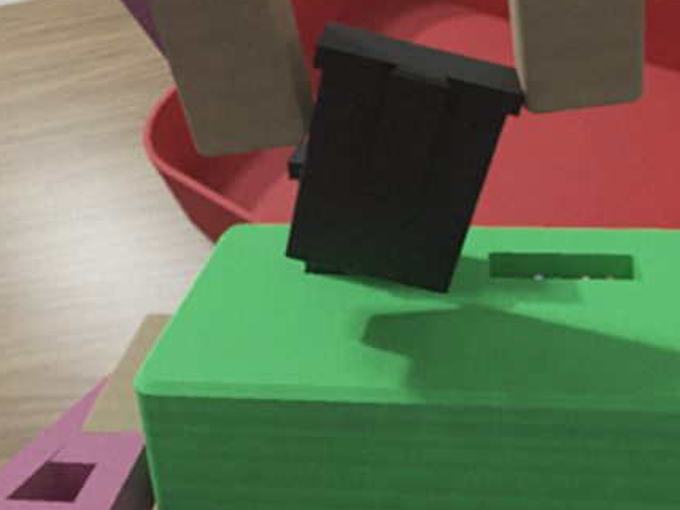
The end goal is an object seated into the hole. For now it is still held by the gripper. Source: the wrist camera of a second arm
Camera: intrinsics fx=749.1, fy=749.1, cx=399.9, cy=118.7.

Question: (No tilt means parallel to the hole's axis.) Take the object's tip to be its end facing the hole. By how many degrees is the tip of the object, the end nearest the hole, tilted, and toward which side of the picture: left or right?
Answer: 15.4° to the left
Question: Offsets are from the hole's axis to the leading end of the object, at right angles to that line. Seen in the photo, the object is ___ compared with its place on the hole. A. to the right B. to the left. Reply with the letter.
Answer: B
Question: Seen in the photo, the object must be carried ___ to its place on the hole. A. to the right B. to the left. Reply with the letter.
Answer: A
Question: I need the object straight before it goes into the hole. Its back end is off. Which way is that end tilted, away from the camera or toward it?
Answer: Toward the camera.
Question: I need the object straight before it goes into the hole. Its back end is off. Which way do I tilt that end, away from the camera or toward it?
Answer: Away from the camera.
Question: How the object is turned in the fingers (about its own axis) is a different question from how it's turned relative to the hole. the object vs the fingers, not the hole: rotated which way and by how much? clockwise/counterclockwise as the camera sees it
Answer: clockwise, 2.2°
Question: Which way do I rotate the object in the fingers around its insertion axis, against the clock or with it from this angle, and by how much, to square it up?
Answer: Against the clock, 2.2°
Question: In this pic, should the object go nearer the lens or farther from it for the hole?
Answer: Farther
